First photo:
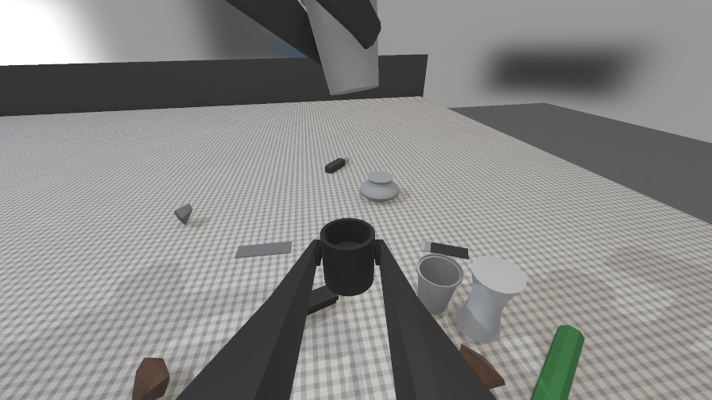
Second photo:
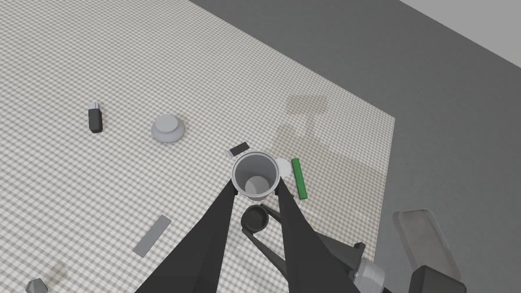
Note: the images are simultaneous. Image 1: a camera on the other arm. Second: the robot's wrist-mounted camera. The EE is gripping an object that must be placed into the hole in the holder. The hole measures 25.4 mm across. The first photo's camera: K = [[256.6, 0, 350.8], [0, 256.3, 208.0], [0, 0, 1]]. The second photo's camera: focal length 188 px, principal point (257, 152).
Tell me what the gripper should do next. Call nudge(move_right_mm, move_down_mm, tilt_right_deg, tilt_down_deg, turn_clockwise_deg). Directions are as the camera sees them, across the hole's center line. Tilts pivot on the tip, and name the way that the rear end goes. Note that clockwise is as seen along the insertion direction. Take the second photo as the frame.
nudge(11.7, 15.1, 12, -1, 0)
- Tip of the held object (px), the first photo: (354, 90)
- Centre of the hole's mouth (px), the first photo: (347, 232)
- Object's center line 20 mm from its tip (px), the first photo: (347, 42)
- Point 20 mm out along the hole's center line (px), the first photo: (346, 200)
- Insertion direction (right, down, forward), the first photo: [0.02, 0.87, 0.50]
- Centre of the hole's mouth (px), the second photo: (256, 217)
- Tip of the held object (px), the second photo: (257, 187)
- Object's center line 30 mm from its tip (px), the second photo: (256, 177)
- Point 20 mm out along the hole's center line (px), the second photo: (259, 214)
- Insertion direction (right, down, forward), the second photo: [-0.18, 0.45, 0.88]
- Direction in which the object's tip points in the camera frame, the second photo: [0.03, 0.43, 0.90]
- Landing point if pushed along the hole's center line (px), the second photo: (246, 204)
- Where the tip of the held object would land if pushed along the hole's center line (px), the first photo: (356, 214)
